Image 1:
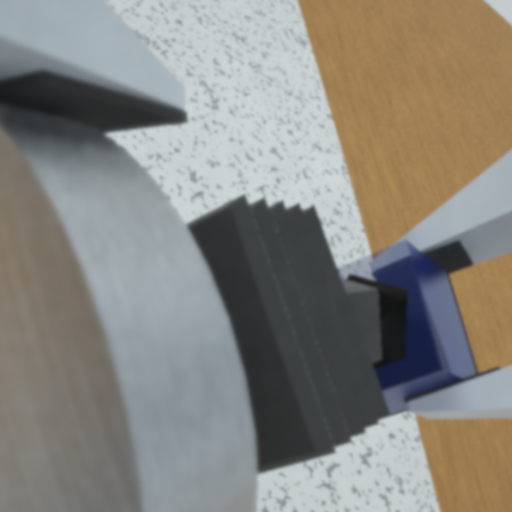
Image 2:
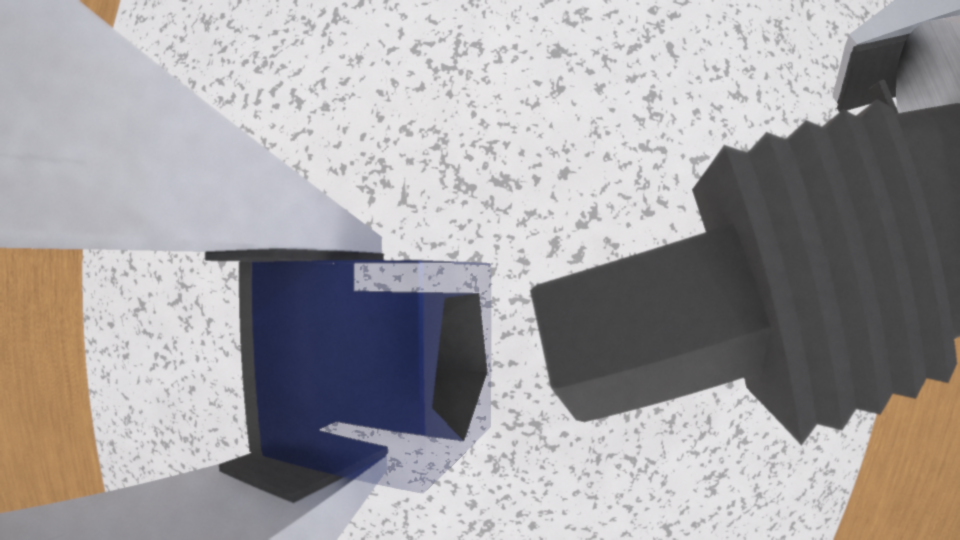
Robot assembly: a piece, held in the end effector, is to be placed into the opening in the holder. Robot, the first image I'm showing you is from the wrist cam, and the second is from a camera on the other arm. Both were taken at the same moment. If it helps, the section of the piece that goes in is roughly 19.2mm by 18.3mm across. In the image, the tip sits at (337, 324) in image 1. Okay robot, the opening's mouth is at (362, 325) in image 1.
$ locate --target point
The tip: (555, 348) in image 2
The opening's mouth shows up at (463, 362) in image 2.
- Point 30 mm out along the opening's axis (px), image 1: (281, 288)
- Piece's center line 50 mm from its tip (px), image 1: (162, 364)
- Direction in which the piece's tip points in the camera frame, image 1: [0.42, 0.00, 0.91]
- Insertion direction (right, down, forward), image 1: [0.49, 0.28, 0.83]
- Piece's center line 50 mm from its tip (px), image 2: (910, 233)
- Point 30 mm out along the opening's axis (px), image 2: (698, 371)
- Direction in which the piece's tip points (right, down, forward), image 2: [-0.91, 0.29, 0.28]
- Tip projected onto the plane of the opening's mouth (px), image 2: (463, 344)
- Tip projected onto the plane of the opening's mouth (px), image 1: (366, 337)

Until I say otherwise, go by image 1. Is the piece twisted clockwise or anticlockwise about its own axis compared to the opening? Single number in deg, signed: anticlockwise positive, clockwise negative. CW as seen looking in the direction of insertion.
0

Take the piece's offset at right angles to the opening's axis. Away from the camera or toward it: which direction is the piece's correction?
Away from the camera.

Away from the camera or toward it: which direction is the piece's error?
Toward the camera.

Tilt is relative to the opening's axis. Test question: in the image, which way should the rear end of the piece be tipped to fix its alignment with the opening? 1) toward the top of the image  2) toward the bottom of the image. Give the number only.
1

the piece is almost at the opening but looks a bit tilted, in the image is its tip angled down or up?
its tip is angled up.

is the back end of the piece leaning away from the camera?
no
